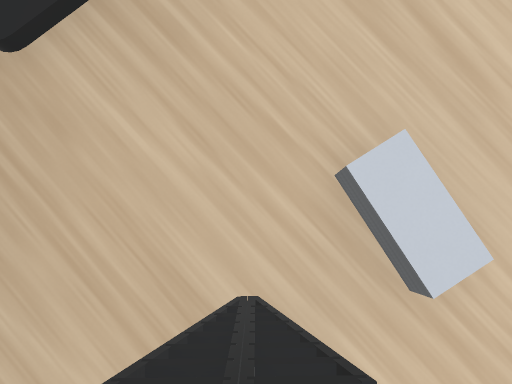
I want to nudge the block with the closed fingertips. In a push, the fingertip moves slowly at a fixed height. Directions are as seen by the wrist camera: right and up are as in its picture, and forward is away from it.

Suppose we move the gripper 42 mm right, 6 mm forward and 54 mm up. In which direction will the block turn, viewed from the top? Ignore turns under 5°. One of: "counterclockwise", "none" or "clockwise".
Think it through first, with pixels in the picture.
The push goes from (248, 318) to (388, 134).
In the picture, it goes mostly up.
The center of mass is at (407, 213). Projected to the push's height, it's at (412, 213).
The push's line passes left of the center of mass.
Pushing up, left of the center of mass, turns it clockwise.
Answer: clockwise

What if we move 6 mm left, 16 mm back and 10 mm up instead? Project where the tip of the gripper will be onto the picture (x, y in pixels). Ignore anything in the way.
(223, 298)

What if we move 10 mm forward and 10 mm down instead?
(248, 343)
